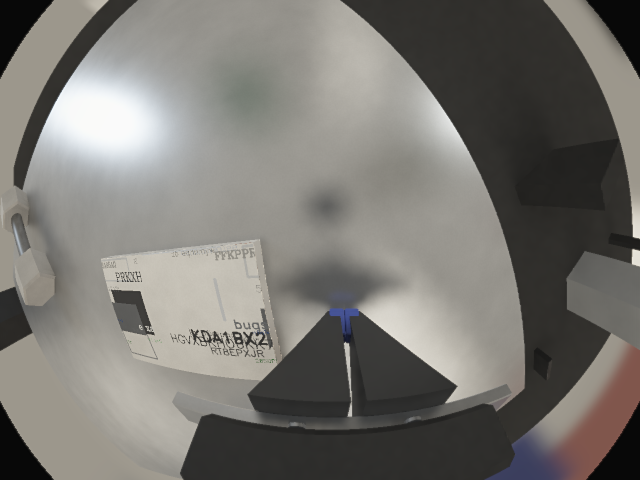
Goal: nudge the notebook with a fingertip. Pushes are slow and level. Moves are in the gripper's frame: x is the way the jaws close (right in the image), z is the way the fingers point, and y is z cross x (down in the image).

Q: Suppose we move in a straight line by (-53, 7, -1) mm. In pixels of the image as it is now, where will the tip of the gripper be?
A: (248, 319)

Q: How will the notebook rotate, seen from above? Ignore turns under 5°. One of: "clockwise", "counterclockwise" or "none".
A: none
